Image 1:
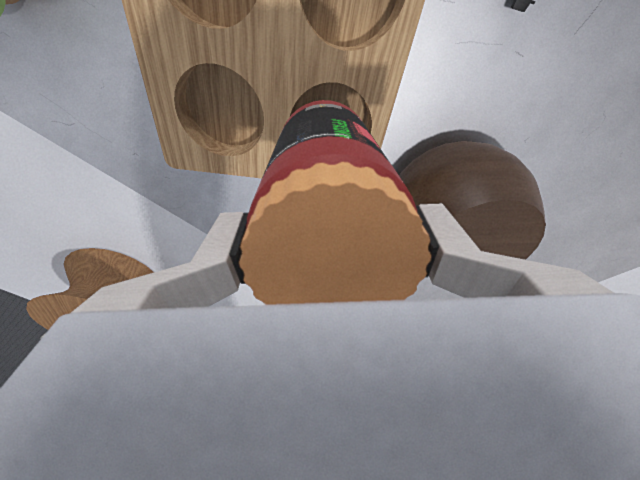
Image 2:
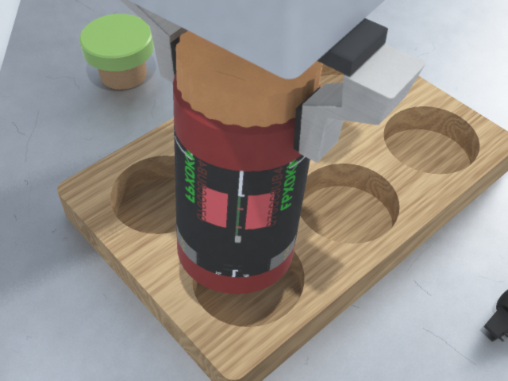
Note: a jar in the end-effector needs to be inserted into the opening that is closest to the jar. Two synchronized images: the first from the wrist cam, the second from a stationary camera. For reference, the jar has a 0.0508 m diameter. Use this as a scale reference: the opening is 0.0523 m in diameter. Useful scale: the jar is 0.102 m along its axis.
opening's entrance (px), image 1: (330, 129)
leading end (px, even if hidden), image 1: (324, 149)
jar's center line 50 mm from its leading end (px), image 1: (327, 185)
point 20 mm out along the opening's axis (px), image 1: (331, 141)
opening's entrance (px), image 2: (248, 276)
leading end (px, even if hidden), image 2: (235, 248)
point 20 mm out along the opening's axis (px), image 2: (247, 251)
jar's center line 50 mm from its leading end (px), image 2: (241, 166)
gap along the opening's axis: 21.9 mm
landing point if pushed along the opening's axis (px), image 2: (236, 275)
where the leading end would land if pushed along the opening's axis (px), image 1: (323, 135)
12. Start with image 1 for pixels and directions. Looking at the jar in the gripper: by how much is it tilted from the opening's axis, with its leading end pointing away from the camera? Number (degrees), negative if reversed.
6
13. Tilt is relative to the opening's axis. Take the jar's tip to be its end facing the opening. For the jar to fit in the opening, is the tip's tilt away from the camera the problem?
Yes
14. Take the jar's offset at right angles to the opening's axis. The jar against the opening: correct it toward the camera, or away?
toward the camera
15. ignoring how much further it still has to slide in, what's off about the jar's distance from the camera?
it's too far
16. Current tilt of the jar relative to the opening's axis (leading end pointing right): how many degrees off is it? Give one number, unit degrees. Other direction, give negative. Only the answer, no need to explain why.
-1
